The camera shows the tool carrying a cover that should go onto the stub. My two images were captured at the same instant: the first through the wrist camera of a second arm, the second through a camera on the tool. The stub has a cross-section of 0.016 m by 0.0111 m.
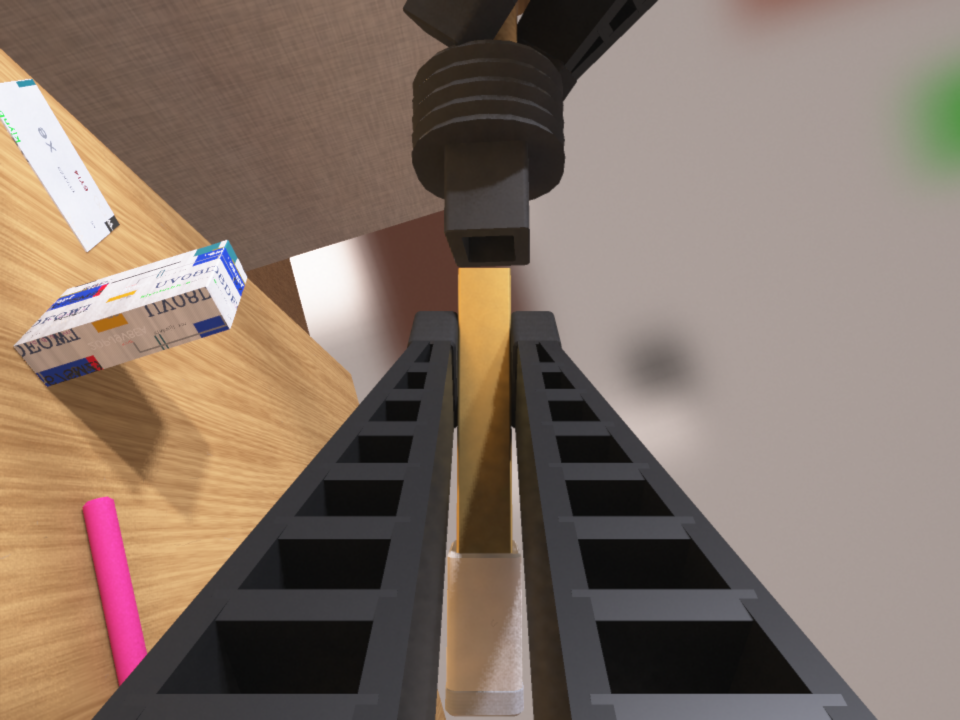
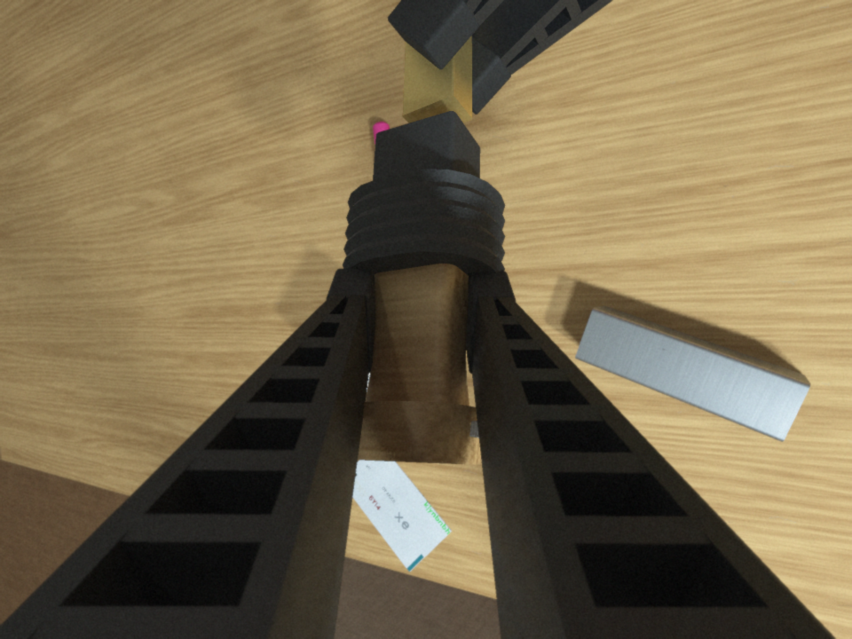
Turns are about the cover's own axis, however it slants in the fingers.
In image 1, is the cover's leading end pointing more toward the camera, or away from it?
Toward

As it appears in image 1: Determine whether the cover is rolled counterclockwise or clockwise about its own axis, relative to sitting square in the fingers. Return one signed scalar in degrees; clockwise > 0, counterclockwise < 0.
28
